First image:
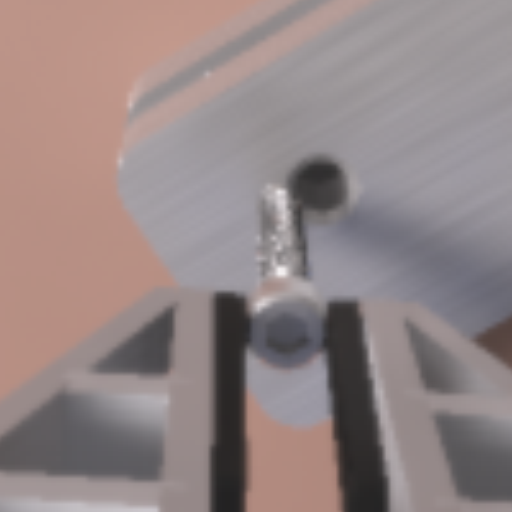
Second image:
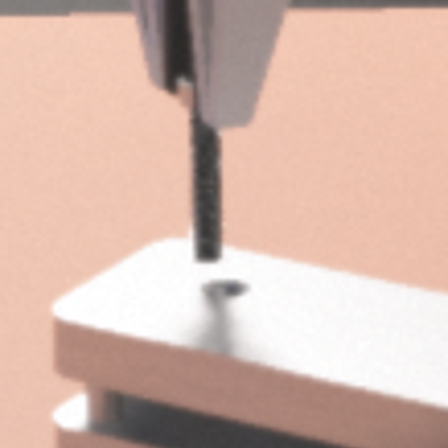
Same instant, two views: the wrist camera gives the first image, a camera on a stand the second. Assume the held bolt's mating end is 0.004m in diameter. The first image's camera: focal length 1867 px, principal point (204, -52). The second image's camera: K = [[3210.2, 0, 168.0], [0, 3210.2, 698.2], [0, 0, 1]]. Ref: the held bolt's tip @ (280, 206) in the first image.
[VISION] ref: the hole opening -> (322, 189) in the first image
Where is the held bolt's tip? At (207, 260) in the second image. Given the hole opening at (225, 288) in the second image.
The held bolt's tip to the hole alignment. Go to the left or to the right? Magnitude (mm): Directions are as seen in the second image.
2.3 mm right
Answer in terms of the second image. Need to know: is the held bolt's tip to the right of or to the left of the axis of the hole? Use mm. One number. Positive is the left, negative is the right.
2.3
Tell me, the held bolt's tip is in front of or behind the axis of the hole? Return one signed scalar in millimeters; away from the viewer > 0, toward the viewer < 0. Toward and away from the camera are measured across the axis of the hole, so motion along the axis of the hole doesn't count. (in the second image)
3.0
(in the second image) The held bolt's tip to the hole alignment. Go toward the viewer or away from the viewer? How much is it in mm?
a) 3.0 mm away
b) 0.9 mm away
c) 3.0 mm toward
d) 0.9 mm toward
c
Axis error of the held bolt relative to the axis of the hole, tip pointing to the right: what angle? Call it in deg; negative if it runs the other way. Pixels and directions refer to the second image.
2
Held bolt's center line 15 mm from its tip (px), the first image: (284, 283)
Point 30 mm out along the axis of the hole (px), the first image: (341, 341)
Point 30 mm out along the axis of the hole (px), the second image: (229, 51)
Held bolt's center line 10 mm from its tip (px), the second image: (206, 183)
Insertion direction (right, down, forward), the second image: [-0.01, 0.88, 0.48]
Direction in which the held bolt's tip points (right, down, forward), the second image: [0.02, 0.87, 0.49]
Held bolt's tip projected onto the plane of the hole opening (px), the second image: (207, 279)
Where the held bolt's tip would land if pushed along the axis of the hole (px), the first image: (279, 195)
